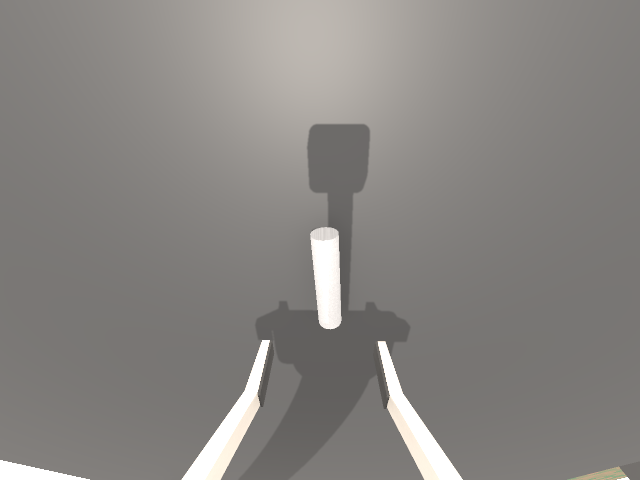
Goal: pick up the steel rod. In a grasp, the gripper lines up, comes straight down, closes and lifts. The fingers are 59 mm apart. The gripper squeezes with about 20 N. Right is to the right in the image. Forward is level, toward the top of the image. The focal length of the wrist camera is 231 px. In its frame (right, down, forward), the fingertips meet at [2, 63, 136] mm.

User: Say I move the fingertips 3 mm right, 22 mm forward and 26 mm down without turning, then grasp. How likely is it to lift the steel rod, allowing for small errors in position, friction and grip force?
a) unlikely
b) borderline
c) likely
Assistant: a
